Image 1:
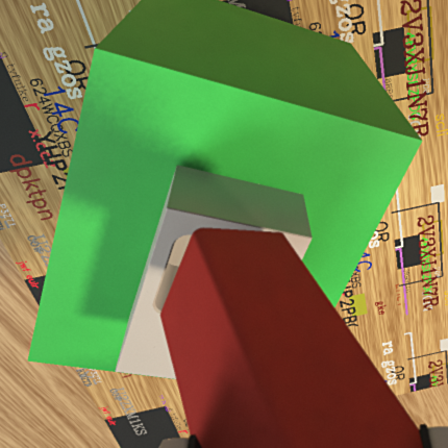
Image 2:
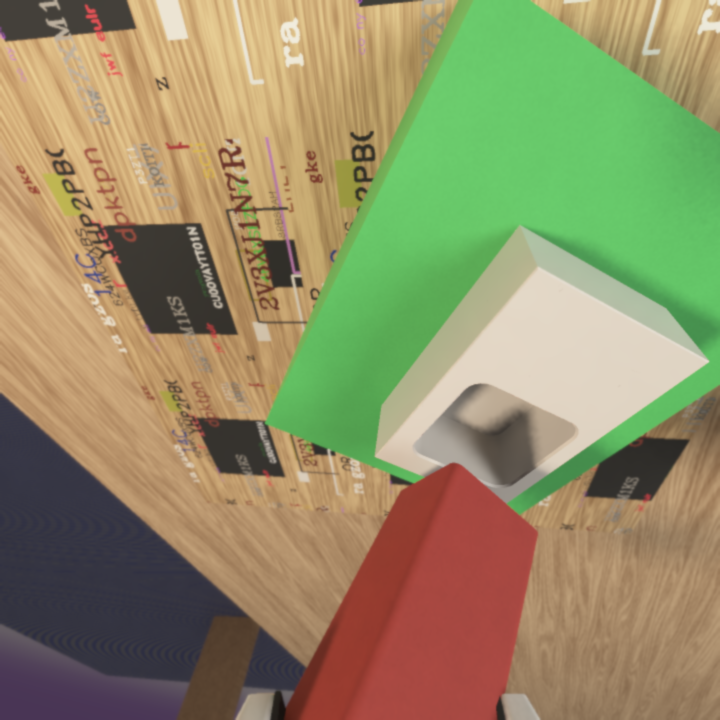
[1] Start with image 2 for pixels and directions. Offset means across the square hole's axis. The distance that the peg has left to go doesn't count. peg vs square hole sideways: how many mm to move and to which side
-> 9.5 mm, right

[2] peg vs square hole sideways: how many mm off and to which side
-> 9.5 mm, left

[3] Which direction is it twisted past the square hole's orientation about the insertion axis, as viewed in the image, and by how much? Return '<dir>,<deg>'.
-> clockwise,5

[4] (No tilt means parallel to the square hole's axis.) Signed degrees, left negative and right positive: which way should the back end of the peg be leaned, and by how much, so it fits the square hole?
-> +20°

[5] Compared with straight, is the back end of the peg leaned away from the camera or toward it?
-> Toward the camera

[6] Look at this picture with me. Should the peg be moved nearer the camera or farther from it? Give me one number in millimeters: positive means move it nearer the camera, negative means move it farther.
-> +14.9 mm

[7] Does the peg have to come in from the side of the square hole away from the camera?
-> Yes

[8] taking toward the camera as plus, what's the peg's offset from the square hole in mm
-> -14.9 mm
